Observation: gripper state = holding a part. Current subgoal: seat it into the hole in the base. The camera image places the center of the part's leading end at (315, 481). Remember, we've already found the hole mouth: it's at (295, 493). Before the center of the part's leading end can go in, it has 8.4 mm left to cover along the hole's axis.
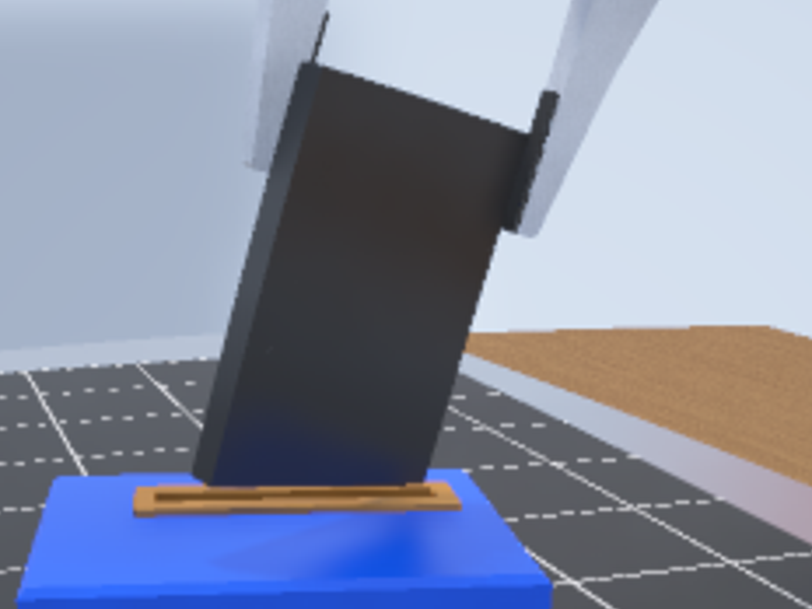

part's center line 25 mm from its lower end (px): (347, 366)
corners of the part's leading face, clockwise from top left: (190, 476), (403, 475), (423, 485), (210, 488)
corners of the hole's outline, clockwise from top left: (156, 491), (430, 486), (436, 496), (155, 501)
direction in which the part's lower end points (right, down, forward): [-0.28, 0.90, 0.33]
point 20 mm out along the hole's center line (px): (297, 406)
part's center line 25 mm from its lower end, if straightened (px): (317, 363)
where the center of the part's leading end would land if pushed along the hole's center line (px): (314, 519)
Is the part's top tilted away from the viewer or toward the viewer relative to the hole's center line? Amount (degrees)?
0.4° away
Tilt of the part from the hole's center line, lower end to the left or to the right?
left
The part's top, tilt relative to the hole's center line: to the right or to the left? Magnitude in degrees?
13.8° right
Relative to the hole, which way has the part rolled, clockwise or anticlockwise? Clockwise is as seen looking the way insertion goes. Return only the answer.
anticlockwise
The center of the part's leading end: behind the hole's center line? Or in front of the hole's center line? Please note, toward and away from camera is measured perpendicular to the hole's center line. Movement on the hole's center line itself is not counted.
in front
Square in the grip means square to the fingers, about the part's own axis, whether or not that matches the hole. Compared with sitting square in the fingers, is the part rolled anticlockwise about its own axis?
yes
